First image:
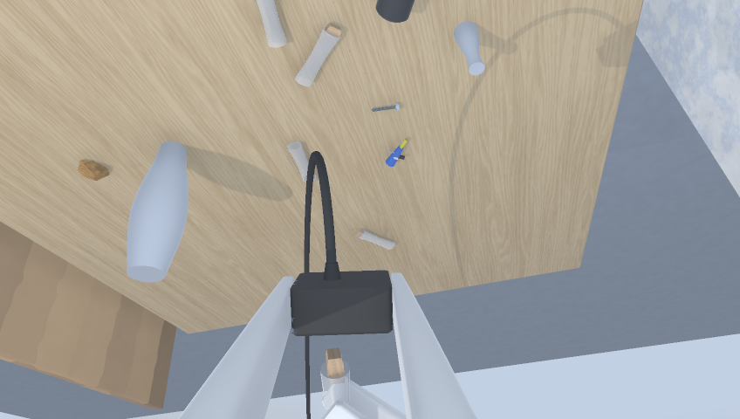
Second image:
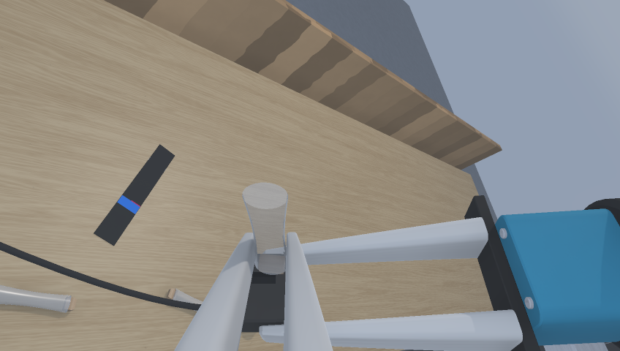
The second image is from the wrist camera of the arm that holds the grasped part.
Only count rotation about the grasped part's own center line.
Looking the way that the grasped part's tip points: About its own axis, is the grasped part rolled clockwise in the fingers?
yes

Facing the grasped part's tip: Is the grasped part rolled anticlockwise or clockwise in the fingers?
anticlockwise

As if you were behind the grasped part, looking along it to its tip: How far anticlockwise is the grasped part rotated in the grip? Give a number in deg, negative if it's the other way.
-7
